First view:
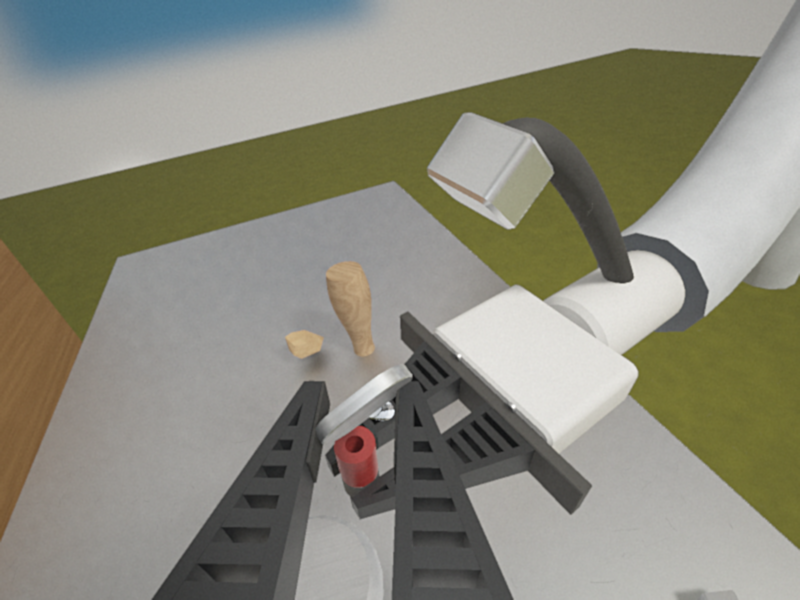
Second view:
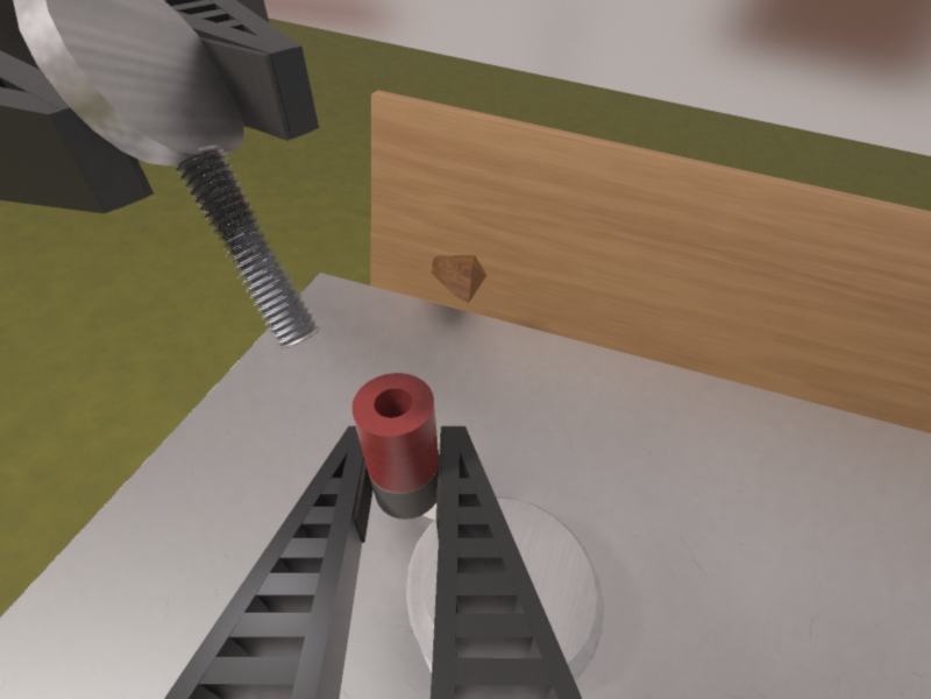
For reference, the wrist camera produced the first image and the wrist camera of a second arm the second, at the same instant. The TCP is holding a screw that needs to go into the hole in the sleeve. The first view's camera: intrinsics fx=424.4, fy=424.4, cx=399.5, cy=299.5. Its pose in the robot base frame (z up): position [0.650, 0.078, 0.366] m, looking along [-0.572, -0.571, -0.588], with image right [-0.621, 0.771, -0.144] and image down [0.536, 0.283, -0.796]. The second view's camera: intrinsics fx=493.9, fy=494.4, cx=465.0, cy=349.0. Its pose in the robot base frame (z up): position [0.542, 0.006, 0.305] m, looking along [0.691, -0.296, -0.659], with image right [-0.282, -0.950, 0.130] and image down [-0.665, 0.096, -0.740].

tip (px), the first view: (384, 411)
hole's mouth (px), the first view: (354, 444)
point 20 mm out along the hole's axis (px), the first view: (348, 412)
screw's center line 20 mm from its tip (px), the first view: (374, 407)
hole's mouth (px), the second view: (393, 402)
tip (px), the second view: (300, 339)
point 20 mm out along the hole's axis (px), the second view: (378, 317)
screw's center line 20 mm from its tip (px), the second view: (218, 194)
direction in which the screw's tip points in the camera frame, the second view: [0.38, 0.86, 0.33]
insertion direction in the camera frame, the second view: [0.01, 0.72, 0.70]
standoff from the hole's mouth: 23.8 mm
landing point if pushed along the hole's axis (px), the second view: (334, 443)
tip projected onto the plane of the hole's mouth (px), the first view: (388, 449)
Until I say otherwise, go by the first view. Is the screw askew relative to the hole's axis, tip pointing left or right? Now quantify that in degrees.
right, 10°
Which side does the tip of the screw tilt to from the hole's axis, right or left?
right
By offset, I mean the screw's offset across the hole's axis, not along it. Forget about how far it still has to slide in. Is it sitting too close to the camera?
Yes
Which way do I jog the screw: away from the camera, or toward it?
away
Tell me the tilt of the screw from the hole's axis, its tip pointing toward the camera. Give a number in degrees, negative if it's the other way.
-30
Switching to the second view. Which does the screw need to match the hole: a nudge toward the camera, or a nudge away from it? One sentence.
It needs a nudge away from the camera.
